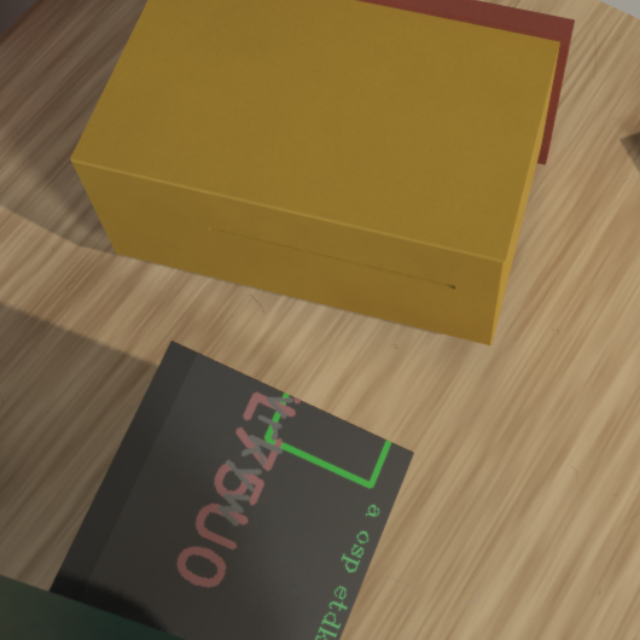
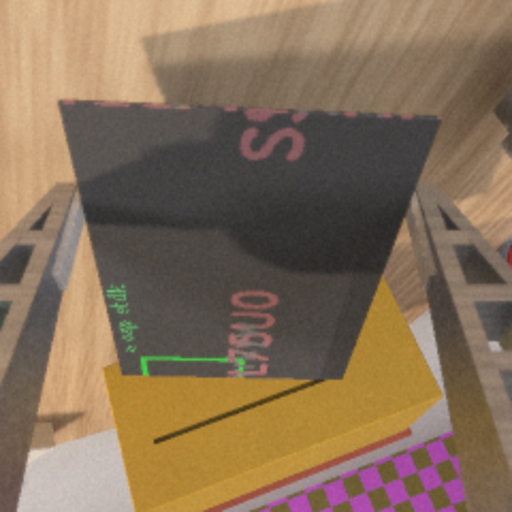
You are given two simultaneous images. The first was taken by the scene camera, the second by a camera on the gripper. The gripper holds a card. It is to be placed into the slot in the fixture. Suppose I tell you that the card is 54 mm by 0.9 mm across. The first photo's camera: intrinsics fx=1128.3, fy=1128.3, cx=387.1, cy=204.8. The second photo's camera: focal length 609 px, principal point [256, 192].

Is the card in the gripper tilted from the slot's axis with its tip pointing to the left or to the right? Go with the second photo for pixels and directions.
left

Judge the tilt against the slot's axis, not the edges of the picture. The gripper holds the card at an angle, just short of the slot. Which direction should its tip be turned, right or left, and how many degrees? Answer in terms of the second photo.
Right, 4.0 degrees

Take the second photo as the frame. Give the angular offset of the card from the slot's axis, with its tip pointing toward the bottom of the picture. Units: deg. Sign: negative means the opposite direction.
10.8

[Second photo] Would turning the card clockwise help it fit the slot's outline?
No.
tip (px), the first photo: [294, 397]
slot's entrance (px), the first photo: [330, 257]
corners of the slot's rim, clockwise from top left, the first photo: [212, 228], [451, 285], [451, 288], [213, 231]
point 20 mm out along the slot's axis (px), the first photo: [301, 342]
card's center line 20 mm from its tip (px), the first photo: [252, 491]
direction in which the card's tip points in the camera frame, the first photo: [0.38, -0.87, 0.32]
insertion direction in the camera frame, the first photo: [0.27, -0.84, 0.48]
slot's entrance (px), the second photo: [245, 408]
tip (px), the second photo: [233, 376]
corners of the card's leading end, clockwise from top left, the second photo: [128, 372], [336, 377], [336, 380], [127, 375]
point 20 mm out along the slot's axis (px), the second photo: [243, 391]
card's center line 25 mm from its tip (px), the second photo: [236, 325]
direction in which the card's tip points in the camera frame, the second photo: [-0.06, 0.66, 0.75]
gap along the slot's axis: 31.0 mm
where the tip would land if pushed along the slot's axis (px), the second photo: [237, 403]
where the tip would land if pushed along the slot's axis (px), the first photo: [338, 263]

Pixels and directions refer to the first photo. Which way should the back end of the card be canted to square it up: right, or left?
It should be canted right.

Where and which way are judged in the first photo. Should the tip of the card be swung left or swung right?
It should be swung left.

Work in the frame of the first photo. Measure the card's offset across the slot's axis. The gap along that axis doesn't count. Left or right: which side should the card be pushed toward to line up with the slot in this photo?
left

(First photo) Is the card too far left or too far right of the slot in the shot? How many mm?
Right, 2.1 mm
